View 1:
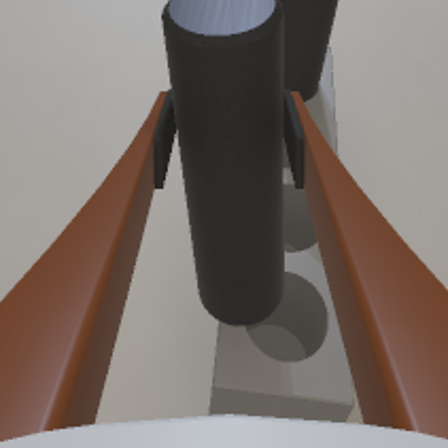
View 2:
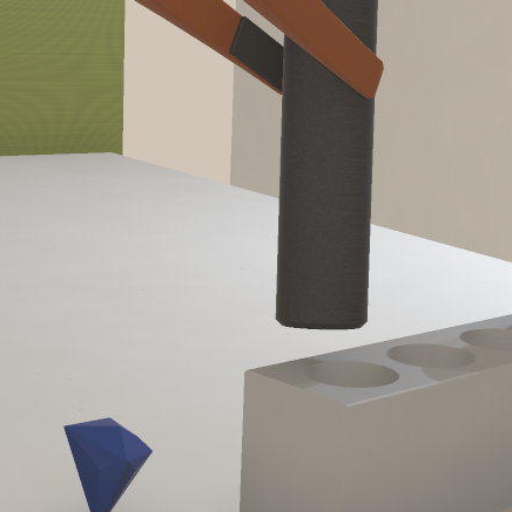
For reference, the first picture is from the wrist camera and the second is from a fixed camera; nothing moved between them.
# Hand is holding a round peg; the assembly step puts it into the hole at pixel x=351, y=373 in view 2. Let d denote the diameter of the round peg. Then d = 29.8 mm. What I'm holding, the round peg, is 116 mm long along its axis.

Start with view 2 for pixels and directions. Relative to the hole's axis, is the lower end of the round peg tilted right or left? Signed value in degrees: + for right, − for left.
+1
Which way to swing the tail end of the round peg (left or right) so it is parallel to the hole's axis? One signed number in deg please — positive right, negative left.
+1
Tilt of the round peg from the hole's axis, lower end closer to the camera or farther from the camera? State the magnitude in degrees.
9° closer
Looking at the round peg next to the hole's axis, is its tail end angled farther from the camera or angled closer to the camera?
Farther
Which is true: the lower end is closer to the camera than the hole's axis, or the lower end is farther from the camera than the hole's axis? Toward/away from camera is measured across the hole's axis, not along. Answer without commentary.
Farther
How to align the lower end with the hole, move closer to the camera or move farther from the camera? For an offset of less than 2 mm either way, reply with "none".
Closer
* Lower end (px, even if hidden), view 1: x=241, y=285
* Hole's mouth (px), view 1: x=285, y=314
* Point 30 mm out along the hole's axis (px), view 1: x=297, y=272
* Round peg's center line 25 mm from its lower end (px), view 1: x=238, y=240
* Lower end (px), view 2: x=321, y=326
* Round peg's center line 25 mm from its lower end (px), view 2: x=323, y=249
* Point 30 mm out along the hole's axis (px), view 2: x=356, y=281
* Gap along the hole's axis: 0.0117 m
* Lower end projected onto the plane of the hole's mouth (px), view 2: x=319, y=360
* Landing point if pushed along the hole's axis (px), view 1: x=238, y=301
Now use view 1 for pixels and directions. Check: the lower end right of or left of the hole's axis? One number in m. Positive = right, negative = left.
-0.0171
